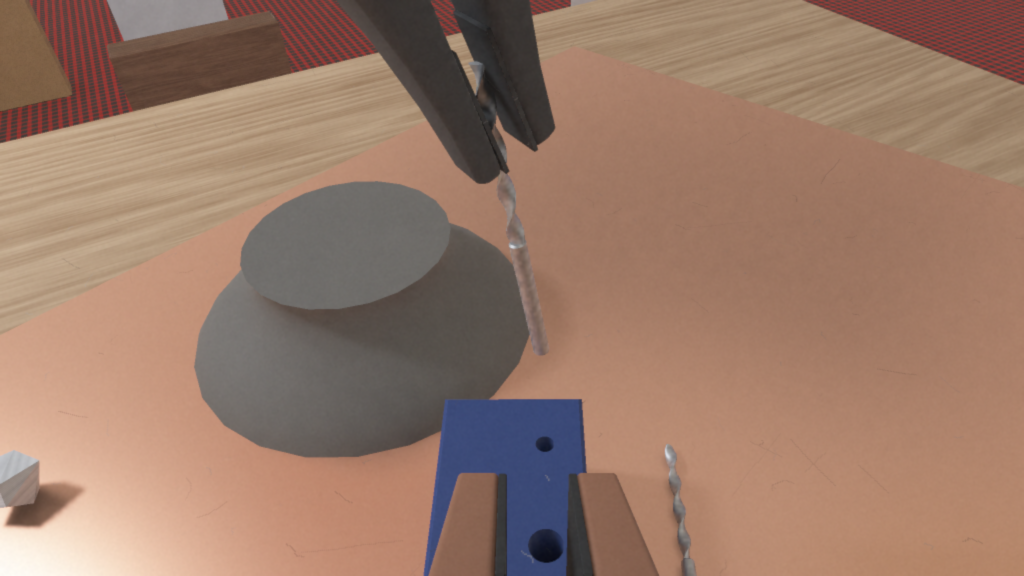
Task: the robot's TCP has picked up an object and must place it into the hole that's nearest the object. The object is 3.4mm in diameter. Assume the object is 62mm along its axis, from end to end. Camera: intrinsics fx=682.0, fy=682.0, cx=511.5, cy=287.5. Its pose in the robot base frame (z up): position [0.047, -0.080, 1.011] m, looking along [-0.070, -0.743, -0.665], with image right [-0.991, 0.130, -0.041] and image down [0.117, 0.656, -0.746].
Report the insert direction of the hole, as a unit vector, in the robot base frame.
[0.00, 0.00, -1.00]
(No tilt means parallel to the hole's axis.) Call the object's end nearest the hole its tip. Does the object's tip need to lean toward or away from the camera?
It needs to lean away from the camera.
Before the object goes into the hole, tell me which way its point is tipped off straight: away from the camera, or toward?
Toward
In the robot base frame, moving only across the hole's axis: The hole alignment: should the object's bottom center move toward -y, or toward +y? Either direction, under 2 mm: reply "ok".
ok
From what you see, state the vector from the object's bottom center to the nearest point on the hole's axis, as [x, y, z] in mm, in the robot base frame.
[-0.2, 1.2, 0.0]
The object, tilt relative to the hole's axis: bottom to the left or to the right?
Right
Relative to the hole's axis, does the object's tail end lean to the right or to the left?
Left
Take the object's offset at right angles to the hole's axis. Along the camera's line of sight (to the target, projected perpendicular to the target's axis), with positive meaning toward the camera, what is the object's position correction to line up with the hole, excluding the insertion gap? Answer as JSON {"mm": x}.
{"mm": 1.2}
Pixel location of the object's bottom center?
(541,351)
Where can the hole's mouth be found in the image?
(544,444)
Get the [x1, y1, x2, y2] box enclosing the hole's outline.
[535, 436, 554, 451]
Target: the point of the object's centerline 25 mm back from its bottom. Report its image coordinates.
(519,253)
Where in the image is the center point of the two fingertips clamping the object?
(506,150)
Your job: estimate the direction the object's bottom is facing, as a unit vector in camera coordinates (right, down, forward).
[0.19, 0.79, 0.58]
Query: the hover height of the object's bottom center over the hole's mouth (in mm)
31.2
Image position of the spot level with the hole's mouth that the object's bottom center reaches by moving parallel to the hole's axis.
(543,440)
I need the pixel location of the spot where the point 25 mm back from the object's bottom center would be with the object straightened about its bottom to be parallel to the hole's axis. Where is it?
(540,259)
